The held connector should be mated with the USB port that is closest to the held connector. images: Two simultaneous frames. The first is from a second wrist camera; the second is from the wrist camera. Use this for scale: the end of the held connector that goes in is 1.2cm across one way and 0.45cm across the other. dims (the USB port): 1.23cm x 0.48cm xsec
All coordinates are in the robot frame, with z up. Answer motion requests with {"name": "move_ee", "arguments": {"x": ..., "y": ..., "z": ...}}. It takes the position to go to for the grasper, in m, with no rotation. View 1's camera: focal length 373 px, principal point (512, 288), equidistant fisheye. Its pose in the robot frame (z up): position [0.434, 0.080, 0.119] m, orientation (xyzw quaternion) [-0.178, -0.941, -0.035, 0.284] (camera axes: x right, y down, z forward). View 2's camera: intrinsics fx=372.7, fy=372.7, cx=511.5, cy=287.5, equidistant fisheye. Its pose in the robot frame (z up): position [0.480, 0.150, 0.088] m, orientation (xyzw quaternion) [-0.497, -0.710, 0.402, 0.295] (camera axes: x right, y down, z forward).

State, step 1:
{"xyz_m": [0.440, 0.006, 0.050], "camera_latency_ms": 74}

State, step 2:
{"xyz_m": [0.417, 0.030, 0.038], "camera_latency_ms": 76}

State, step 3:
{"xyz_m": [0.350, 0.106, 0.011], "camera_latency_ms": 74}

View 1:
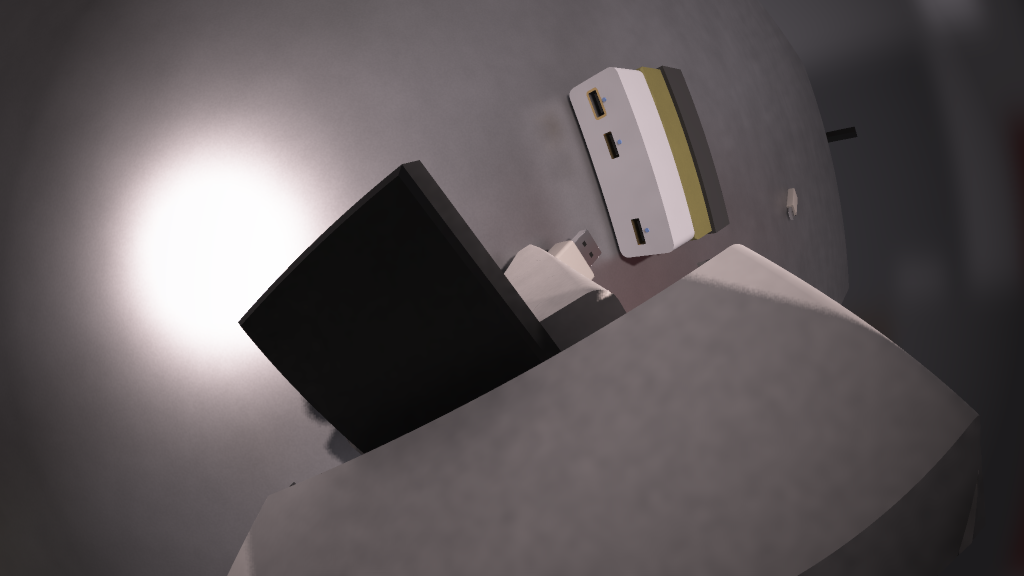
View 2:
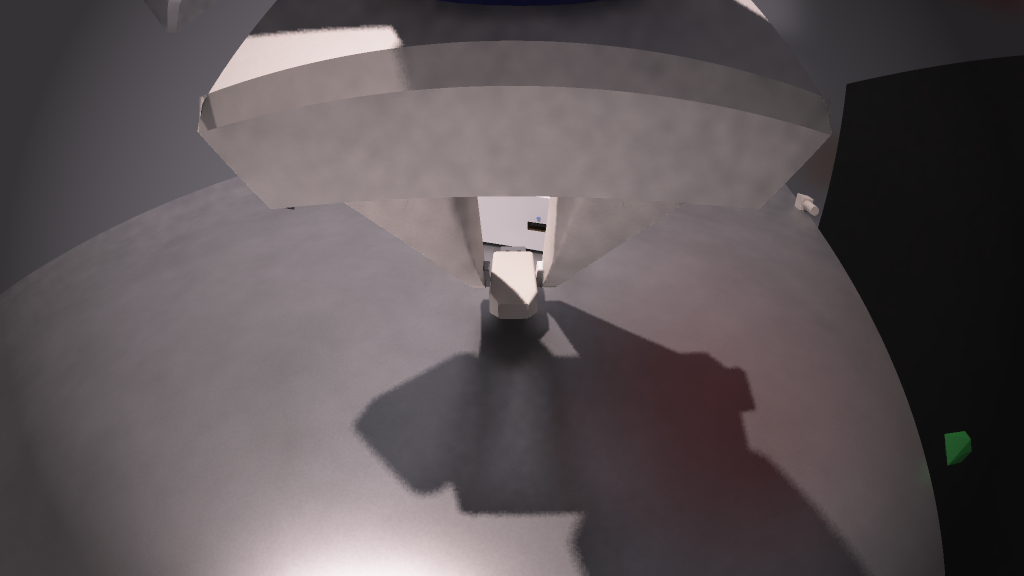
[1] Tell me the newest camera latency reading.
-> 74 ms
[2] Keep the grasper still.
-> {"name": "move_ee", "arguments": {"x": 0.350, "y": 0.106, "z": 0.011}}
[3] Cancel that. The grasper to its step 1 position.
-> {"name": "move_ee", "arguments": {"x": 0.440, "y": 0.006, "z": 0.050}}
